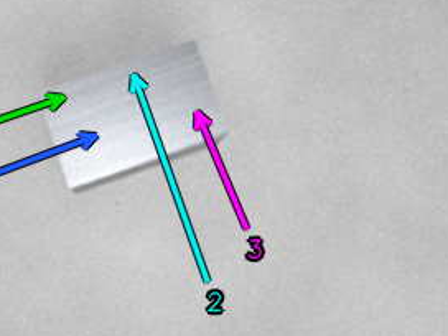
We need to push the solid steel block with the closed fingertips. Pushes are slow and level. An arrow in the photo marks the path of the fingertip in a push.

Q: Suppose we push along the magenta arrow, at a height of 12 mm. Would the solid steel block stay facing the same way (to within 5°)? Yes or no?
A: No
